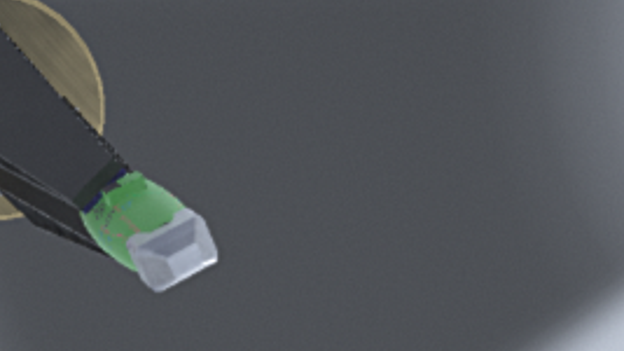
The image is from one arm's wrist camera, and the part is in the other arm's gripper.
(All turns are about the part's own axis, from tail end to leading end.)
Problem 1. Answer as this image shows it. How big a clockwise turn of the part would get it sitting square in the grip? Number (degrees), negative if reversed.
-18.5

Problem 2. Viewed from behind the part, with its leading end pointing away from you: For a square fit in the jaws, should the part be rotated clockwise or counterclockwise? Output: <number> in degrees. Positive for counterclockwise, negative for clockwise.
-18.5

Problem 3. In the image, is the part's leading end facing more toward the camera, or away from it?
Toward
